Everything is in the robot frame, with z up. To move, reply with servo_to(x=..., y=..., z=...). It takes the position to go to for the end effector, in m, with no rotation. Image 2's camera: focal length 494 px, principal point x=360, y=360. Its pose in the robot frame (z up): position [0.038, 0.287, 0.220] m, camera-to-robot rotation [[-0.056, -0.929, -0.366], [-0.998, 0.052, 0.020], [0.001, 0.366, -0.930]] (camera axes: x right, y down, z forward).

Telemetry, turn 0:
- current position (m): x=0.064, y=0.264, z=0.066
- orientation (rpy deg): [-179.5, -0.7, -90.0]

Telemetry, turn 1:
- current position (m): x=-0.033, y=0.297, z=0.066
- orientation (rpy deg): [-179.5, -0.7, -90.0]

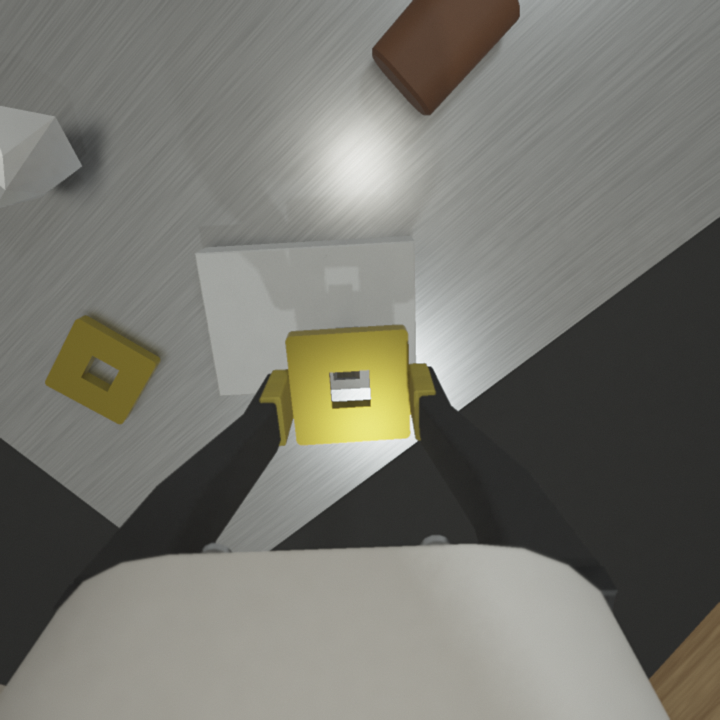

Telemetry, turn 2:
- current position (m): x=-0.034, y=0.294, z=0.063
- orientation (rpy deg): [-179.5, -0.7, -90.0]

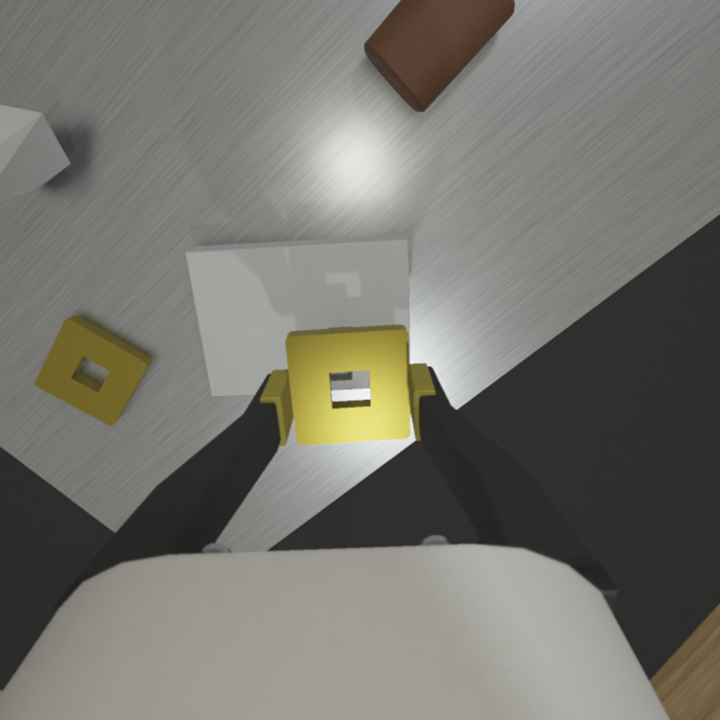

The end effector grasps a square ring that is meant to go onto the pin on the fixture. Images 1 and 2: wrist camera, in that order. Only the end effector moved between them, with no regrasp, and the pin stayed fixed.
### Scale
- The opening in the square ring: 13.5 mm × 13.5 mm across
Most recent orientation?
[-179.5, -0.7, -90.0]

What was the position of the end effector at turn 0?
x=0.064, y=0.264, z=0.066
